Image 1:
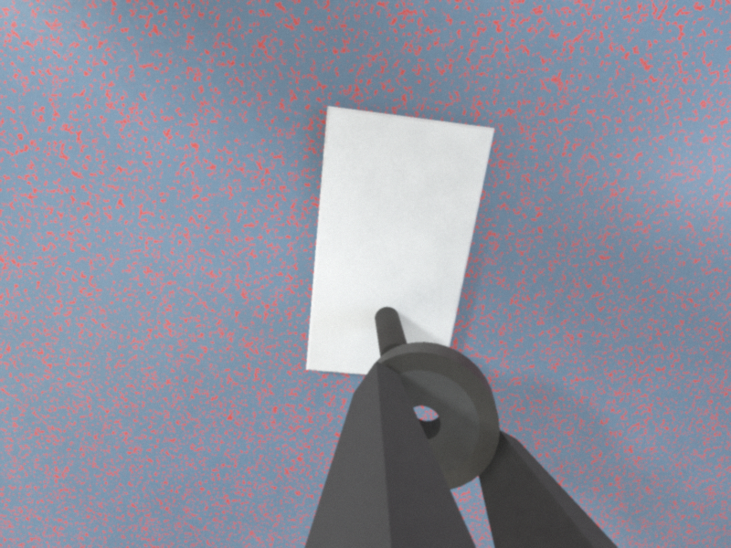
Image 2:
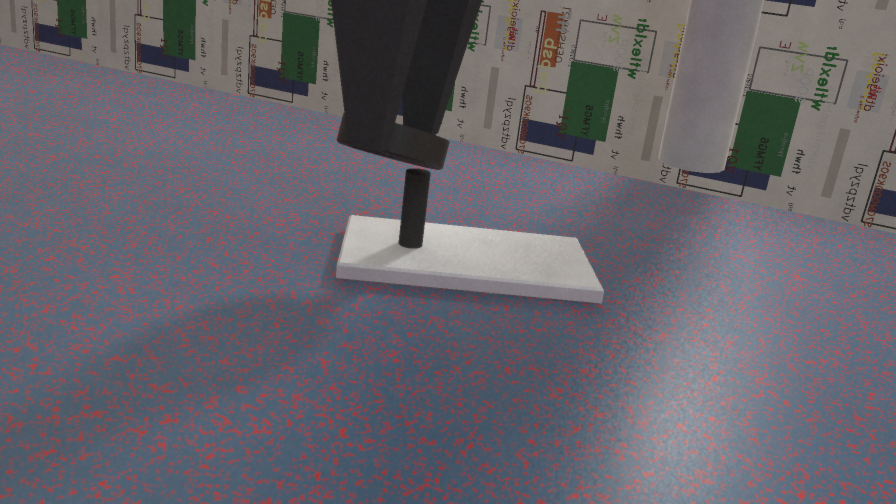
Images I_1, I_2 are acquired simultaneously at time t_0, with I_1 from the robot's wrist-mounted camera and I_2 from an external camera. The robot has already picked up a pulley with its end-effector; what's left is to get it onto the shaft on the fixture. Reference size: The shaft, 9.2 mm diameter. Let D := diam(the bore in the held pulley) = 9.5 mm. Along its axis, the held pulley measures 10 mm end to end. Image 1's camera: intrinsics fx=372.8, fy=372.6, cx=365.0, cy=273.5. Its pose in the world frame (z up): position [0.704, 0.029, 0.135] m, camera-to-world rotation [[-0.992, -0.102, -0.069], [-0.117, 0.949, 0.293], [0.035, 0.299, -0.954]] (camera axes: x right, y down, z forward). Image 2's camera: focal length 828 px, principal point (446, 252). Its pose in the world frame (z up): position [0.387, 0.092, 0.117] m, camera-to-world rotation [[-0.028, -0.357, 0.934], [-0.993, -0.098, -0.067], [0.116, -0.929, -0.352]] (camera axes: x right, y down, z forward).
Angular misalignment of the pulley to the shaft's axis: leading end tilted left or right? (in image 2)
left
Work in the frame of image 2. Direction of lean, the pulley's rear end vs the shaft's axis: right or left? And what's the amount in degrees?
right, 9°
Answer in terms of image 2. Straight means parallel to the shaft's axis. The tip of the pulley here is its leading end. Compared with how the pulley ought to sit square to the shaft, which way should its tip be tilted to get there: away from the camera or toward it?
Away from the camera
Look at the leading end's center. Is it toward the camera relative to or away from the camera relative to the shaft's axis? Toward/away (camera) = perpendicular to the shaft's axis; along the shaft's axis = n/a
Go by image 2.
toward
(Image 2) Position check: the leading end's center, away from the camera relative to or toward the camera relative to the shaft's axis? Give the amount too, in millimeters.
toward, 9.9 mm
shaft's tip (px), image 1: (395, 357)
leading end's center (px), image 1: (425, 405)
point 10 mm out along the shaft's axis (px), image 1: (399, 375)
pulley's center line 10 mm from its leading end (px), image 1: (422, 422)
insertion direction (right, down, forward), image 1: [-0.04, -0.30, 0.95]
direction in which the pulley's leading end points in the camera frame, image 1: [0.23, -0.11, 0.97]
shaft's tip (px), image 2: (418, 171)
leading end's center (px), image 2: (389, 156)
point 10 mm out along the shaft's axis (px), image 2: (421, 145)
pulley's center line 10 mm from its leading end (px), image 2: (396, 129)
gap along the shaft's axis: 7.2 mm
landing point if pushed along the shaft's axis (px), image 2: (387, 175)
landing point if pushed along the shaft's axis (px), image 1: (421, 390)
